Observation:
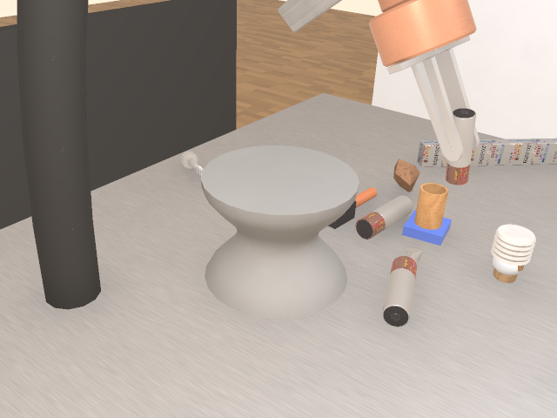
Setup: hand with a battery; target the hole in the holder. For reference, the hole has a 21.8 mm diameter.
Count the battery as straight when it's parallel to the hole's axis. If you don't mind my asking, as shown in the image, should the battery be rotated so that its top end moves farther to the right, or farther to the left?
Its top end should move 5° farther to the right.
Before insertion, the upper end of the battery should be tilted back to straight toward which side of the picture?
Right
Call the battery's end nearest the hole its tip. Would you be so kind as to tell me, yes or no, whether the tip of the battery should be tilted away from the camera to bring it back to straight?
No
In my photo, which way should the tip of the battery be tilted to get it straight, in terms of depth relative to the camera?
Toward the camera
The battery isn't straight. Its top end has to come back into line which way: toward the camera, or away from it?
away
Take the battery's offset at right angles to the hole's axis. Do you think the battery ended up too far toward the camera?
No
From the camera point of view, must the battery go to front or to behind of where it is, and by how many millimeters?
To front, 18 mm
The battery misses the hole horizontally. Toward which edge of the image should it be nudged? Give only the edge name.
left
